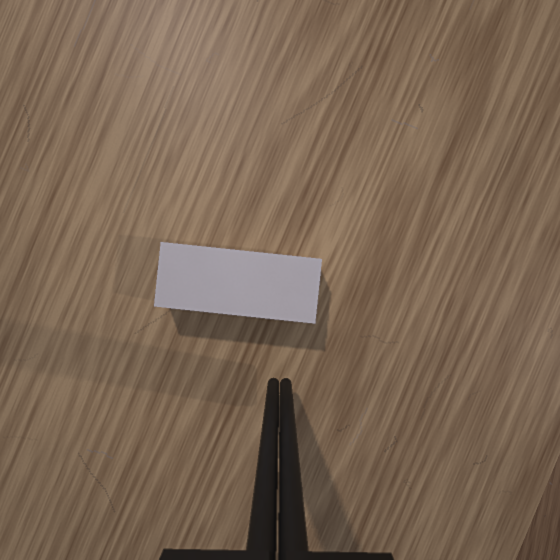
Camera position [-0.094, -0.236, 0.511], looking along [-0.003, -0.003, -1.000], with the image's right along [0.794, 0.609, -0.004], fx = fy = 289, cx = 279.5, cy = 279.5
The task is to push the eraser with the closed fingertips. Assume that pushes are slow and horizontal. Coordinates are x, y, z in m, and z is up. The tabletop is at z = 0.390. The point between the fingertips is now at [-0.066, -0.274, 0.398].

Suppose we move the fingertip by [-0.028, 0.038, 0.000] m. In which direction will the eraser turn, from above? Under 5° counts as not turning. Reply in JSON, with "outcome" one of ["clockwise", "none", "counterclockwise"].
{"outcome": "counterclockwise"}
